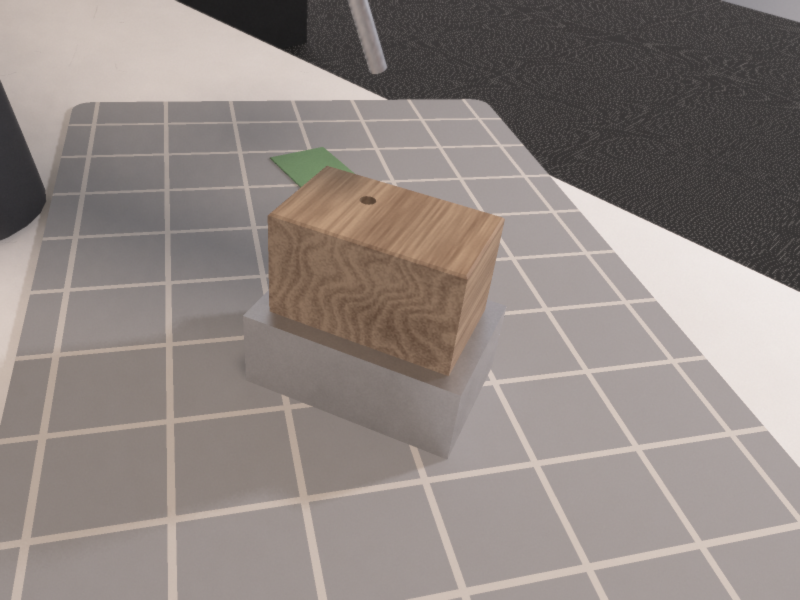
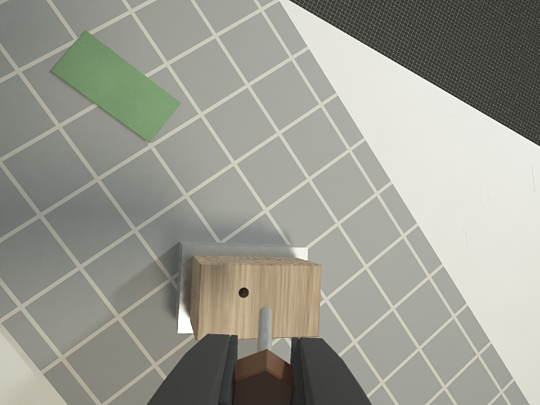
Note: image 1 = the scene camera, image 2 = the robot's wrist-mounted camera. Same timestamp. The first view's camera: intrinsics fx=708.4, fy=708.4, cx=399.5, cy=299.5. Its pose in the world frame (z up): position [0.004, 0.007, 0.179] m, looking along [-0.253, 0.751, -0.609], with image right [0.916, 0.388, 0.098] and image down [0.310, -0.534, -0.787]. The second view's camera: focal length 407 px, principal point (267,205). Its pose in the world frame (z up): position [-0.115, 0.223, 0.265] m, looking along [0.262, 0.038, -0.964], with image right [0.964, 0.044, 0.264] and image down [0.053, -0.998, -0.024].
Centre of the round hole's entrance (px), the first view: (367,200)
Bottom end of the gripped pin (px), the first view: (378,69)
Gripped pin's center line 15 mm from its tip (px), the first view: (362,18)
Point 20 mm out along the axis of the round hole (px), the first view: (372,141)
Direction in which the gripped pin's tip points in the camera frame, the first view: [0.25, 0.67, 0.70]
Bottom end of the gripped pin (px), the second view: (265,312)
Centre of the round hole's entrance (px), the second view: (243,292)
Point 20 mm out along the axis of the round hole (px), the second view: (253,300)
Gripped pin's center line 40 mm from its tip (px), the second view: (263,377)
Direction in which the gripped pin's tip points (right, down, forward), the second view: [0.01, -0.23, 0.97]
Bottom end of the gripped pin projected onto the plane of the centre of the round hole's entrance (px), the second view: (243,292)
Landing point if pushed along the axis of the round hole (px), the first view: (367,200)
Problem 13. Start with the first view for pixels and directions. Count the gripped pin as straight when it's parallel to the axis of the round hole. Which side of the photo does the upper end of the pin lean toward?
The left.
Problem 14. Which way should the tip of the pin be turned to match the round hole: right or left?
Left
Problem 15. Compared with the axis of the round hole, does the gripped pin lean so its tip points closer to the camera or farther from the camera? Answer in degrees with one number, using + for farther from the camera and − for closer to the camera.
+9
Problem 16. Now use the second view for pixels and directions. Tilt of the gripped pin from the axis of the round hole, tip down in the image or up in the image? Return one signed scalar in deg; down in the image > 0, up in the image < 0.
-15
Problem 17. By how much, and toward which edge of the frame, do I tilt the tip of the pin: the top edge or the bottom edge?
15° toward the bottom edge
